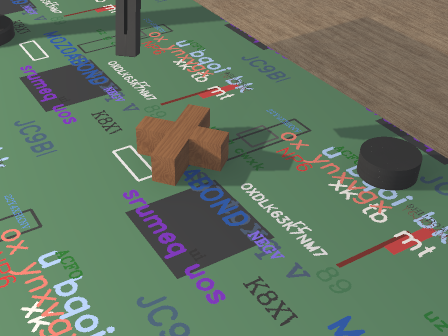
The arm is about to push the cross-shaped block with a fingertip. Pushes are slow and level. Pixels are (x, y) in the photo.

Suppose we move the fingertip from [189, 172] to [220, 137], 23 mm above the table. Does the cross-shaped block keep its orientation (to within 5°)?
No.
